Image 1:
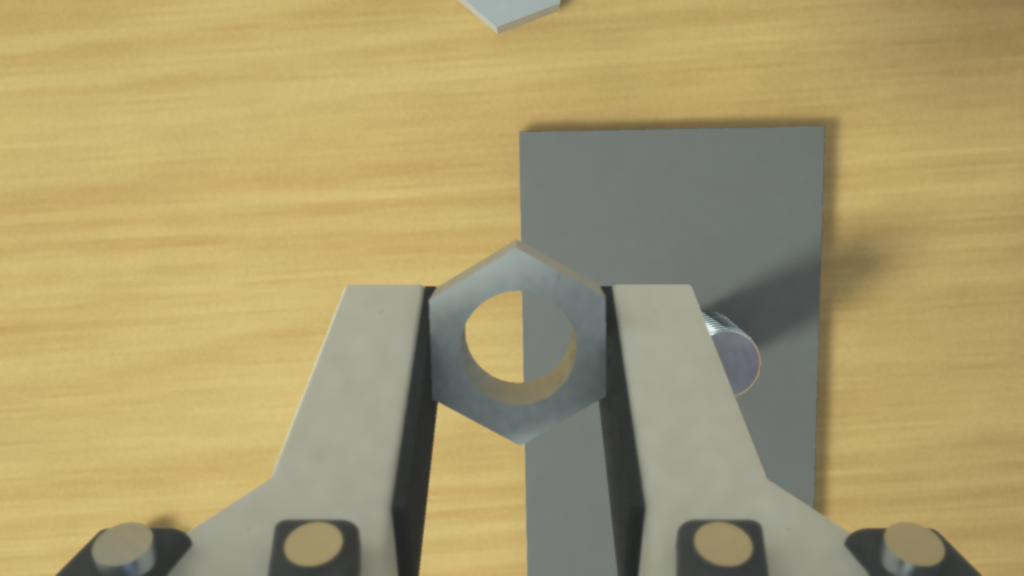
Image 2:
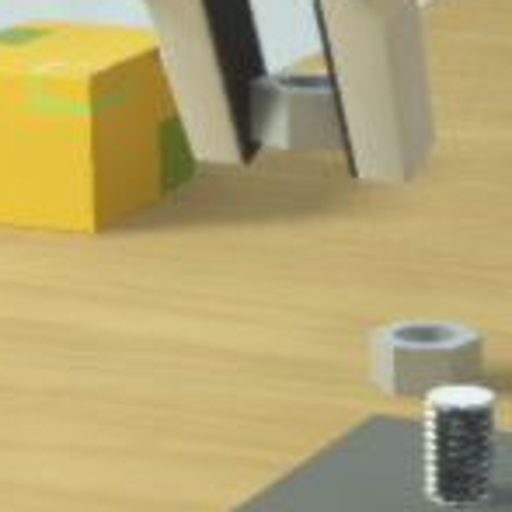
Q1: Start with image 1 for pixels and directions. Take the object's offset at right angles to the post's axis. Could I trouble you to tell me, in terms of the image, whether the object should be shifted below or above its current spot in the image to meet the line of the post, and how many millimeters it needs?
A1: Below, 12.9 mm

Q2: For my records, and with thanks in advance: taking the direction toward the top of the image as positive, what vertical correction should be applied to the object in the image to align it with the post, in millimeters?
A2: -12.9 mm

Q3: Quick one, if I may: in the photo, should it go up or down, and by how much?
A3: Down, 12.9 mm

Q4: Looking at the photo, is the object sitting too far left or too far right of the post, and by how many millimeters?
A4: Too far left, 33.7 mm

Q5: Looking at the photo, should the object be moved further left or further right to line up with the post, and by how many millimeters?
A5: Further right, 33.7 mm
